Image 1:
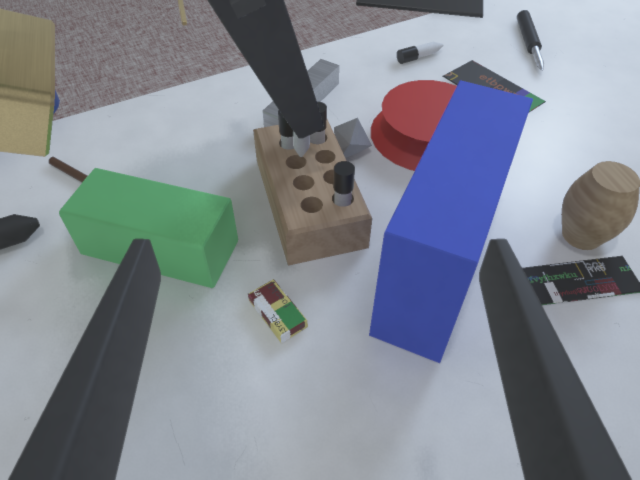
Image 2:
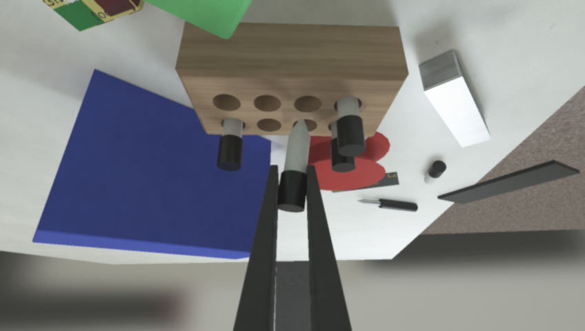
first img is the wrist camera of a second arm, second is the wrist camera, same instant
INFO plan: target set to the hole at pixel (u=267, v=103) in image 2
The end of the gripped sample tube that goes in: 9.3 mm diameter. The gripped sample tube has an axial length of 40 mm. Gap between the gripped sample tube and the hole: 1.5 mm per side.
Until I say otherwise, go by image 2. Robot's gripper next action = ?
Swing the gripped sample tube's rear end 7° right, pivoting on its leading end. Shift the gripped sample tube 15 mm left and 3 mm toward the camera. Then guide it straight in.
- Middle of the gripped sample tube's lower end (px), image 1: [301, 155]
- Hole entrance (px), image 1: [303, 182]
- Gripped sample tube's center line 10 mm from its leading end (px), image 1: [301, 143]
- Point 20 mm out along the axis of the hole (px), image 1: [302, 155]
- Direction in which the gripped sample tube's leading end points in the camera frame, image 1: [-0.05, 0.54, 0.84]
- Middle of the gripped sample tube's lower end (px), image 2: [301, 120]
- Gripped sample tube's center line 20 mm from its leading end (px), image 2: [296, 161]
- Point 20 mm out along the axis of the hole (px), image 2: [265, 143]
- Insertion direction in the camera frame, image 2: [0.00, -0.91, 0.41]
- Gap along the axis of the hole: 7 mm
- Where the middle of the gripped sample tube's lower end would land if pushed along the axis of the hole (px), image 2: [301, 107]
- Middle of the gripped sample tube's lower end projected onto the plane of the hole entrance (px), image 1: [301, 164]

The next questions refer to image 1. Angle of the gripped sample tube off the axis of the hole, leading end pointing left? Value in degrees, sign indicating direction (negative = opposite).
2

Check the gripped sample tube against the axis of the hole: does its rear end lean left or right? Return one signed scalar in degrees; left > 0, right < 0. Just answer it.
-2
